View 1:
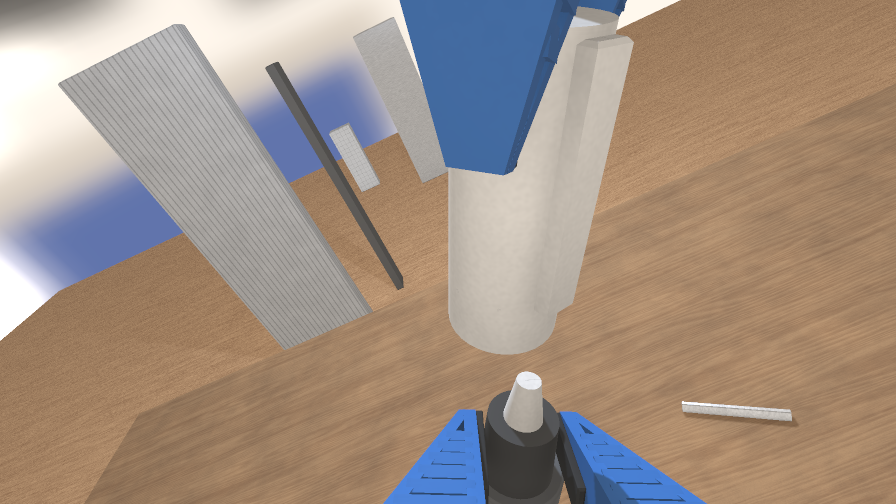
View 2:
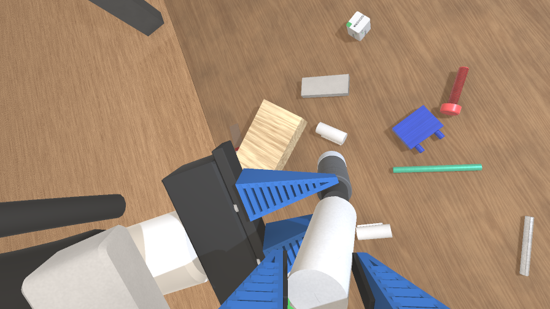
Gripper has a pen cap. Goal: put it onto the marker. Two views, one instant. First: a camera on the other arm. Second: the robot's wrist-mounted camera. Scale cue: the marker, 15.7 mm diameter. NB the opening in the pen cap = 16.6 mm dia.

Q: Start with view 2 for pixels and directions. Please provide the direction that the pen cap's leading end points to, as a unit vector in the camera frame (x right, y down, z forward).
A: [0.33, -0.31, 0.89]

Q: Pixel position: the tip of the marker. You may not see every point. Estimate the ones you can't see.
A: [336, 211]

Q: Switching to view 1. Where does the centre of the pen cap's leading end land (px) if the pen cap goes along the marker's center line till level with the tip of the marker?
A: [494, 376]

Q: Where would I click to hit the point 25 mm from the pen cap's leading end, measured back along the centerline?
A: [514, 186]

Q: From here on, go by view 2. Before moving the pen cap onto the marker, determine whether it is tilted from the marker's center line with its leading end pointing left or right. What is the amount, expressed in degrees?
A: Right, 9.7 degrees

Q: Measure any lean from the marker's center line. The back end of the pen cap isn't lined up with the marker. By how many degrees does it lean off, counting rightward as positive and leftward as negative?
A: -9.7°

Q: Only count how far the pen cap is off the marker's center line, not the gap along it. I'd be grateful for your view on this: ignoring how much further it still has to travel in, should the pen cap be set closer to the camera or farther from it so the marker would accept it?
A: farther

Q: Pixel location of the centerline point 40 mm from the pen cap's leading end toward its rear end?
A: [319, 279]

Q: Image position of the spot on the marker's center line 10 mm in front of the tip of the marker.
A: [337, 222]

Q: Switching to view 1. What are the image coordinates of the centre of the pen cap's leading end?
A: [501, 314]

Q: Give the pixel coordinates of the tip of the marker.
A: [529, 380]

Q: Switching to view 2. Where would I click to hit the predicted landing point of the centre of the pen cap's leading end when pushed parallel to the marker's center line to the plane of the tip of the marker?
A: [333, 200]

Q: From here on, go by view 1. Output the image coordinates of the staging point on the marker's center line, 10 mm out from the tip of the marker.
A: [536, 338]

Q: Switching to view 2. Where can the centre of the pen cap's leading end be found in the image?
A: [335, 214]
